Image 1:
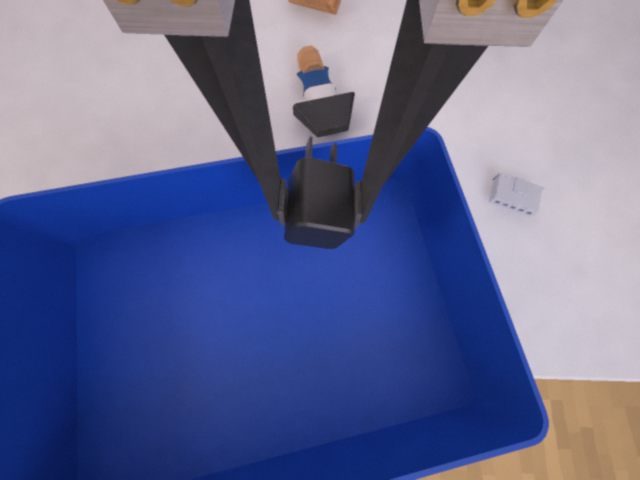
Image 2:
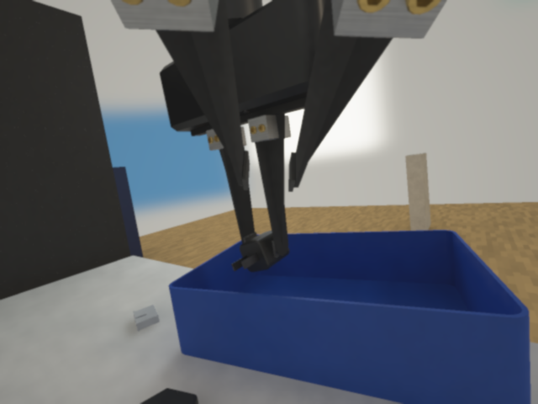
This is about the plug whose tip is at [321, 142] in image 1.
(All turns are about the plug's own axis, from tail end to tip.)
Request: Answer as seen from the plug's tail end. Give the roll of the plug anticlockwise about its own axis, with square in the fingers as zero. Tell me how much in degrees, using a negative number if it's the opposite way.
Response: -18.1

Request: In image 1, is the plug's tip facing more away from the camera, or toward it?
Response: away

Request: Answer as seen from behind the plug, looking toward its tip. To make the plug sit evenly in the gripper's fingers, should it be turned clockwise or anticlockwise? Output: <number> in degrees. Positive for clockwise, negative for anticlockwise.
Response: -18.1
